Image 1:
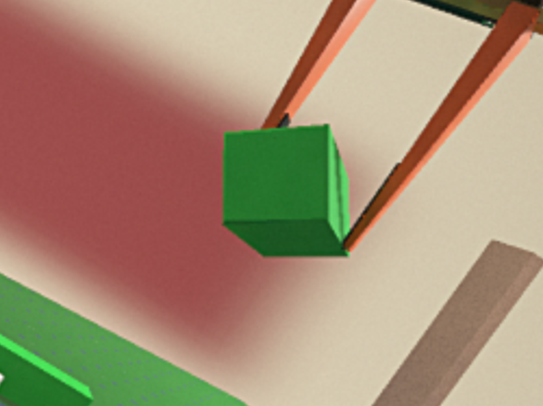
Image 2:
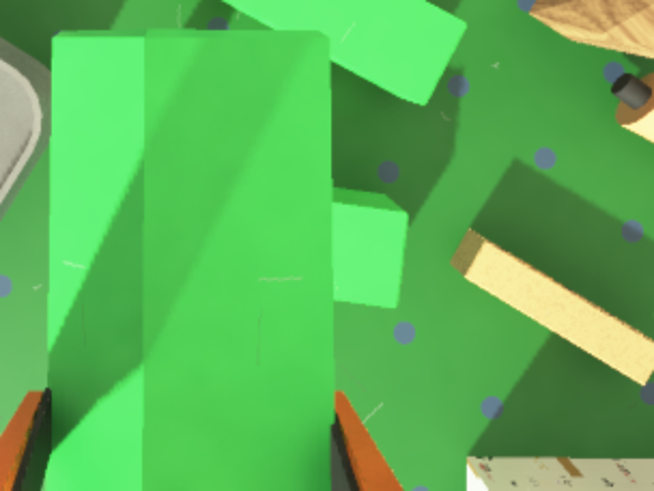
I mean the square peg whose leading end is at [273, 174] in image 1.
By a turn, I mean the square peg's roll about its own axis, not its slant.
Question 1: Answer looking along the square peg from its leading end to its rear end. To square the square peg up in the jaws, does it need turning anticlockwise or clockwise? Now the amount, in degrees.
clockwise, 31 degrees
